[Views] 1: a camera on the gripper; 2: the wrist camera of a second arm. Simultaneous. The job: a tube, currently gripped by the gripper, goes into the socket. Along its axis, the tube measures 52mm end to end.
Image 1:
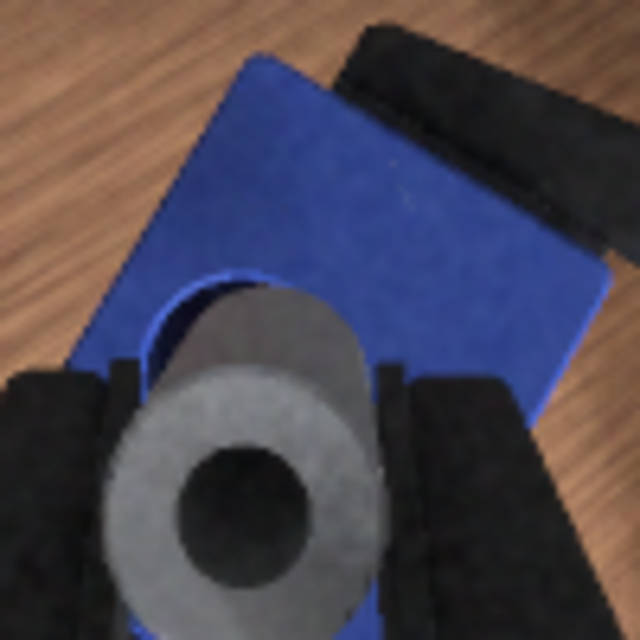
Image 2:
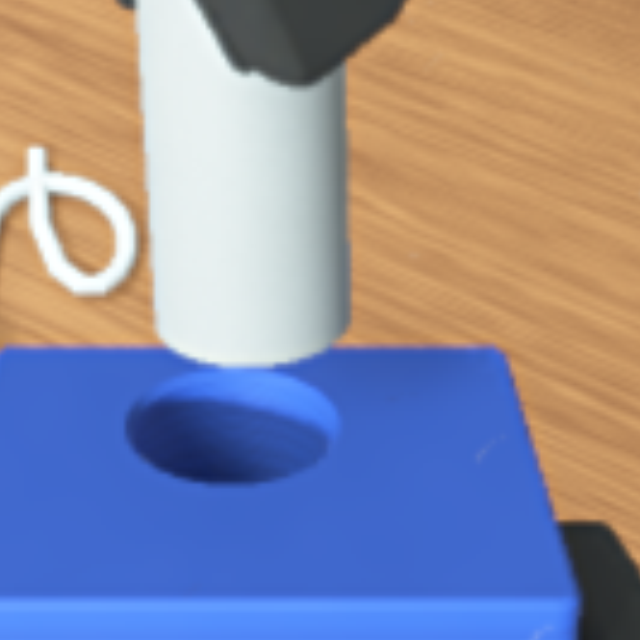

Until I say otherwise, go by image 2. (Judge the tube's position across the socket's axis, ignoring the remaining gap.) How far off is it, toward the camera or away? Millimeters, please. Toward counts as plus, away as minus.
+1.8 mm

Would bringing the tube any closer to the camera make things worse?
Yes

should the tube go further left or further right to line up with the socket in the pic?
further left

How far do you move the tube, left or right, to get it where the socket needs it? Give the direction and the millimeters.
1.6 mm left

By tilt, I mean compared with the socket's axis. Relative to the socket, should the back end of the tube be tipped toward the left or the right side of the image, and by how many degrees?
Toward the right side, 2 degrees

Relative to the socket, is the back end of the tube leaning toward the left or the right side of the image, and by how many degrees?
Toward the left side, 2 degrees

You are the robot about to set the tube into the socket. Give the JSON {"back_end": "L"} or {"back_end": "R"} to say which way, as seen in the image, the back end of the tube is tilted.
{"back_end": "L"}
